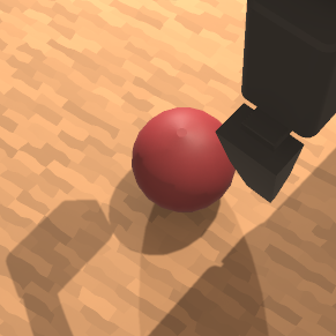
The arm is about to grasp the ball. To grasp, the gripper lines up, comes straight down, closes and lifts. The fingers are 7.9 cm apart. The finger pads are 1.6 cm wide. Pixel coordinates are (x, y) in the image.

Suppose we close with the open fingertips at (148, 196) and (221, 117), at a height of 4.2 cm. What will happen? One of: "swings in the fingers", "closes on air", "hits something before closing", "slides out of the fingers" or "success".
success
